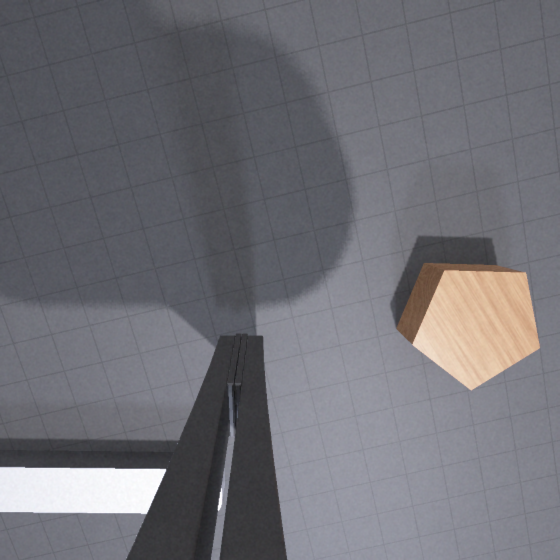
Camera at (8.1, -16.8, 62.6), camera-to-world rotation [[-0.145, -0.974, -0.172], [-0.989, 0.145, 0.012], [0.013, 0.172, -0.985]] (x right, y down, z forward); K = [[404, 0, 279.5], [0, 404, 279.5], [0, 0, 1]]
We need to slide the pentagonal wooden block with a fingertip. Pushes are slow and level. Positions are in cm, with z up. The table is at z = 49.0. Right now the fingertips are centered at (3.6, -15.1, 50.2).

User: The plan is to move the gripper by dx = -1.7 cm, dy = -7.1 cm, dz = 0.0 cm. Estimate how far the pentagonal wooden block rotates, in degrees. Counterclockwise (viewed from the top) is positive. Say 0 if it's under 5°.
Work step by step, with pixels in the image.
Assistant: The push goes from (242, 356) to (463, 374).
In the image, it goes mostly right.
The center of mass is at (465, 318). Projected to the push's height, it's at (471, 321).
The push's line passes below the center of mass.
Pushing right, below the center of mass, turns it counterclockwise.
Answer: 23
